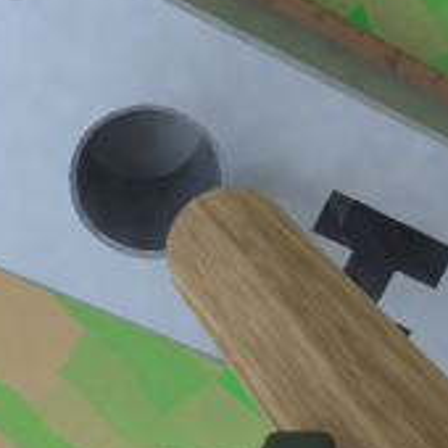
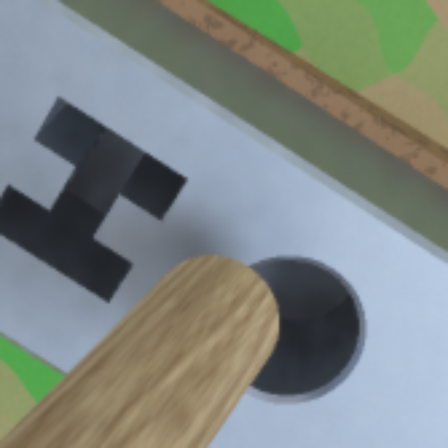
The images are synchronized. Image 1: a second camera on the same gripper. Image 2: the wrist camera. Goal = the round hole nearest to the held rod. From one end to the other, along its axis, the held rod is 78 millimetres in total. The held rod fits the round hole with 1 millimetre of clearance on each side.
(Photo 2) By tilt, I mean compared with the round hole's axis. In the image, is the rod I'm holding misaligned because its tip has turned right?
Yes
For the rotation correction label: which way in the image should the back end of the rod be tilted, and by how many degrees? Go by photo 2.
Right, 9°
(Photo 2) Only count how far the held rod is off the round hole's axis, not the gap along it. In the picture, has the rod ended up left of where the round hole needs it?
Yes
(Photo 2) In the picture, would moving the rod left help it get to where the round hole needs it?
No
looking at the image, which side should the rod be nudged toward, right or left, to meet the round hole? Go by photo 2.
right
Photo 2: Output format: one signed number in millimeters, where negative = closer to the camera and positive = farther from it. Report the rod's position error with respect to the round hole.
-3.8
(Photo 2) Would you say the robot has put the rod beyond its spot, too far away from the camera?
No
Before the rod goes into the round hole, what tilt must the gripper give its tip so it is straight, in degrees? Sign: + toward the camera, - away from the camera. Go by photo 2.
-2°
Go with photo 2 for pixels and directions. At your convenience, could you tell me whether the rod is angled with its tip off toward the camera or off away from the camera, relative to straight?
Toward
